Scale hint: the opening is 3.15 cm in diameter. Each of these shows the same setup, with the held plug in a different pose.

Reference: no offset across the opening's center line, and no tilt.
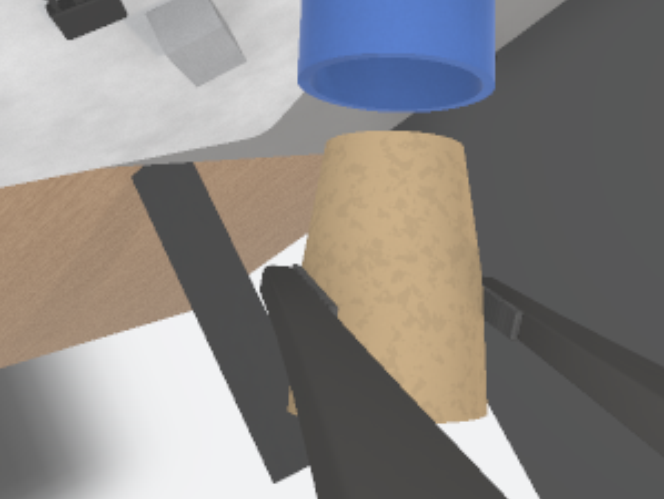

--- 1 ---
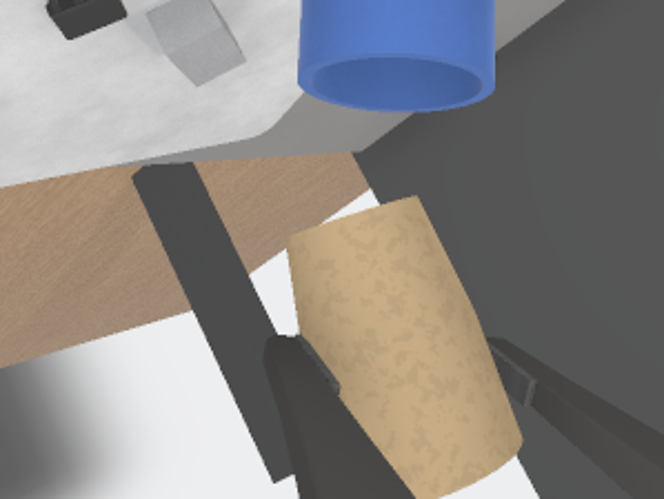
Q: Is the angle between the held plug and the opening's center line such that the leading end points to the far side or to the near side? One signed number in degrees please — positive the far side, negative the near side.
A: -5

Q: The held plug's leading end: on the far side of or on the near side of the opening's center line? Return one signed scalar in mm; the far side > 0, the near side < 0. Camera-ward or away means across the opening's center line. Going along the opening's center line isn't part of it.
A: 2

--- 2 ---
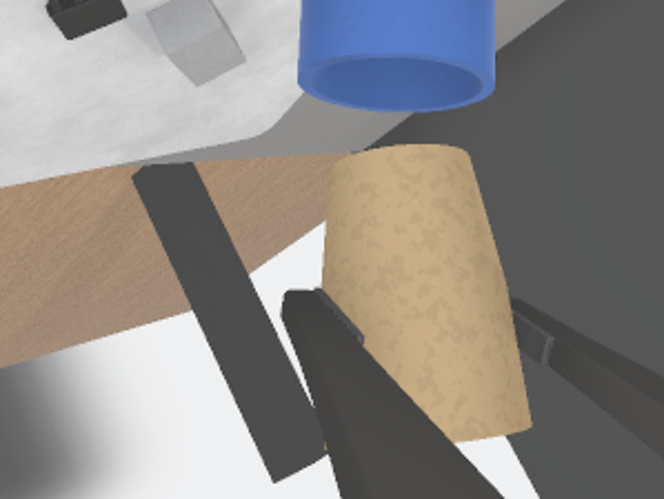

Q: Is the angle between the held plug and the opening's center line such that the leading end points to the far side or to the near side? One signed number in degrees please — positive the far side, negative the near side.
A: 4

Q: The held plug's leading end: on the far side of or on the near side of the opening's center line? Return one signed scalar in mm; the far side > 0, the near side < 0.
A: -2

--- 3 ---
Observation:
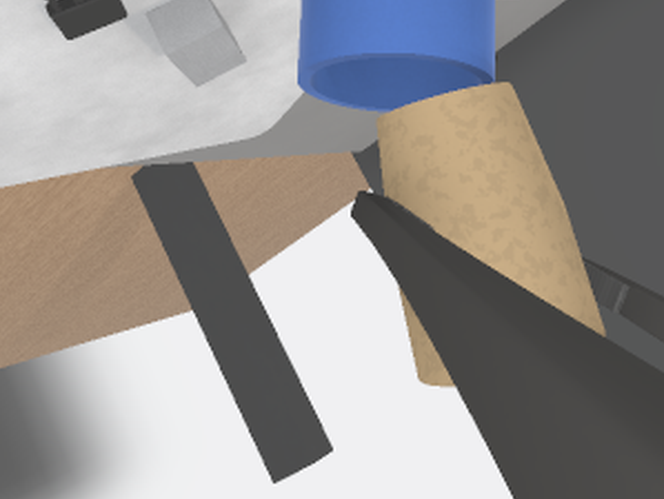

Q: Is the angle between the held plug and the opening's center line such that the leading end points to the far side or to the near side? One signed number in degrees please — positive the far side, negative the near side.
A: -9

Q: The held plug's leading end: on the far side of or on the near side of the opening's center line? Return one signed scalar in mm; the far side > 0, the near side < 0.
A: -3

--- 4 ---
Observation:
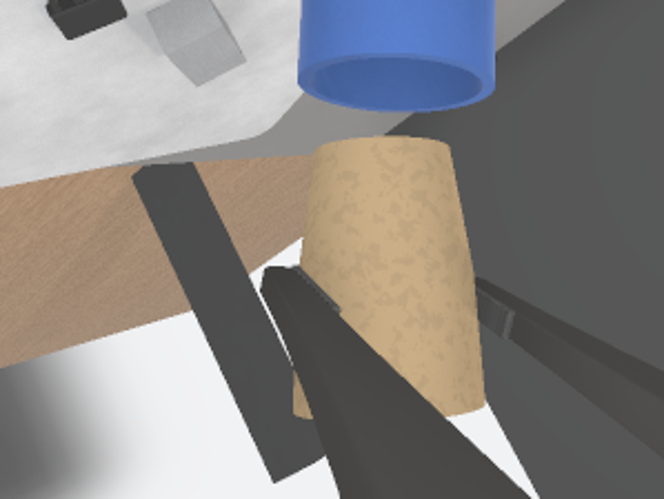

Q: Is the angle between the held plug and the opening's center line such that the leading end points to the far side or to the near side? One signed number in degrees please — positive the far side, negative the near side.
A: -1

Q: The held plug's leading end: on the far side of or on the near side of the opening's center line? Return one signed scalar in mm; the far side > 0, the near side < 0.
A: 3

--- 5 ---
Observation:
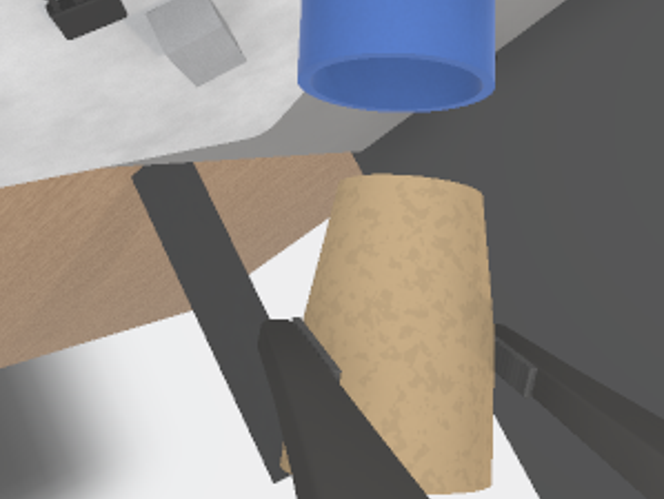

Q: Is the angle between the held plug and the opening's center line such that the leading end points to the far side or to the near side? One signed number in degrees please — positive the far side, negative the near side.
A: 2

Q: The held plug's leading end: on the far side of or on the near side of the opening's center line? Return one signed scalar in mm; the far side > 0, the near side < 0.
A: -4

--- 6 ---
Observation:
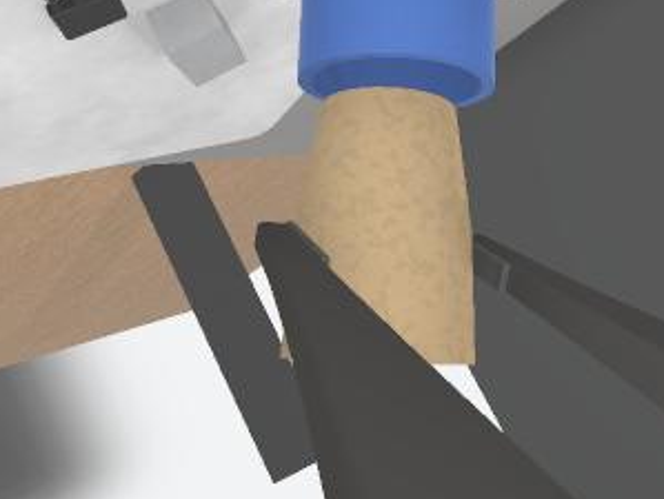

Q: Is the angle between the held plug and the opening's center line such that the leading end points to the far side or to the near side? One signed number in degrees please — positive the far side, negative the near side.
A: 2

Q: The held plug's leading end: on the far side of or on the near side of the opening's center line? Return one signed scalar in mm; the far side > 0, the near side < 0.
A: 3

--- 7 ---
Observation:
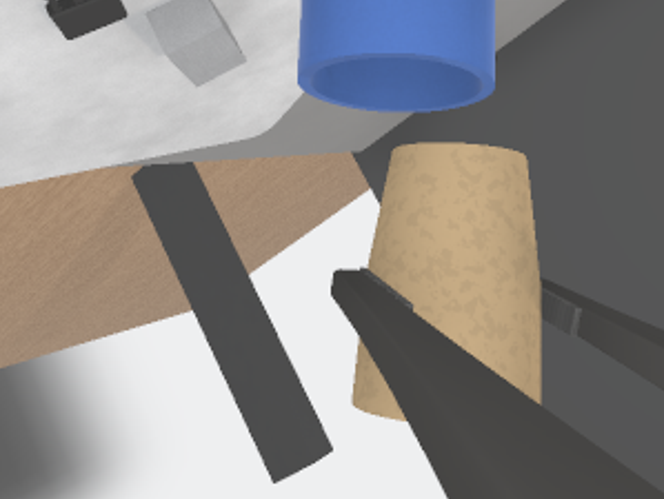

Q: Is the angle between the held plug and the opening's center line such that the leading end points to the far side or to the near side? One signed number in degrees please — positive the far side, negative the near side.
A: -3

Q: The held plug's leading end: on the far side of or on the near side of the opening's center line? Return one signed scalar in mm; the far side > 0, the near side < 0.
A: 5
